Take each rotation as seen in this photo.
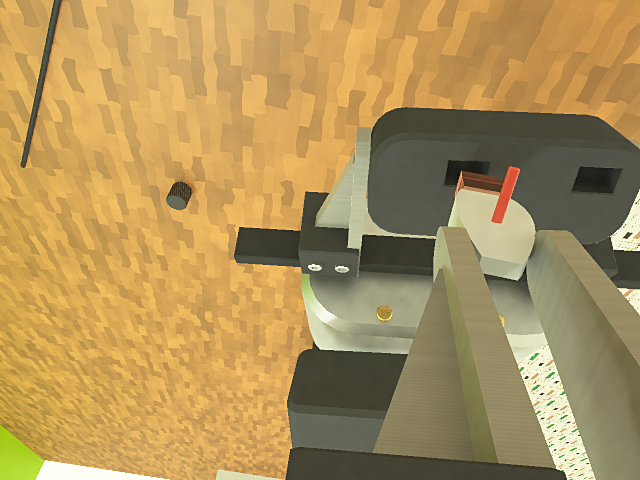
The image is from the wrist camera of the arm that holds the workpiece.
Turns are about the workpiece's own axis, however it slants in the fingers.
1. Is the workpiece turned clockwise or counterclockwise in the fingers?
Clockwise
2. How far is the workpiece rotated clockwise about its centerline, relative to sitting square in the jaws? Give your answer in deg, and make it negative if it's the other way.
8
